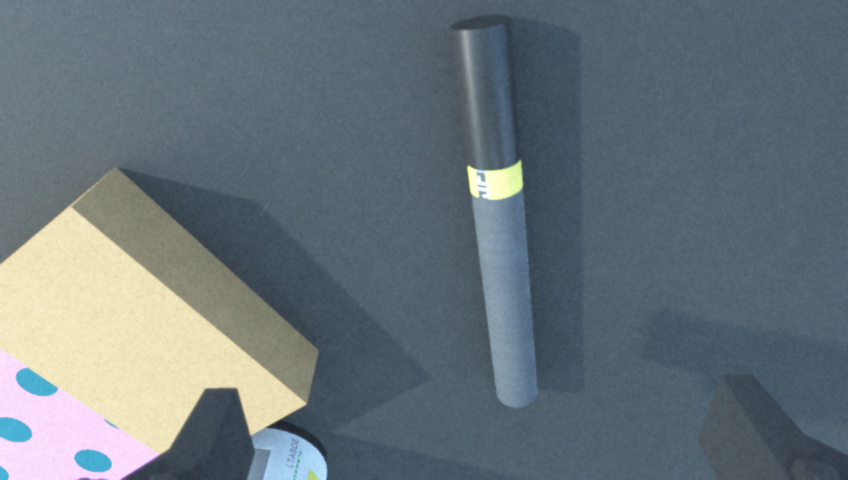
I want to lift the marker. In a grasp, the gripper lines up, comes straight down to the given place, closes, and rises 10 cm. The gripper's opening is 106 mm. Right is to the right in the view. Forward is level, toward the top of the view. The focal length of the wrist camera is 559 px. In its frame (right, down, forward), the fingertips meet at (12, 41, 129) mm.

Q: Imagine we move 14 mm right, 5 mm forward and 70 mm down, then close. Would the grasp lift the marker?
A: Yes

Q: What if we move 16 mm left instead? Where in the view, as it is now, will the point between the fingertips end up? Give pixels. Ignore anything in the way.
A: (406, 416)

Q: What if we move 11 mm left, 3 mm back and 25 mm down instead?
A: (425, 352)

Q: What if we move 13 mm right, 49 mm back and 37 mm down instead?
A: (498, 430)

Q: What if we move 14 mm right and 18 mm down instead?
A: (525, 359)

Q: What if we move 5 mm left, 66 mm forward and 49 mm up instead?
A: (500, 340)

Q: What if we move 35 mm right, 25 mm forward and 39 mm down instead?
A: (599, 236)
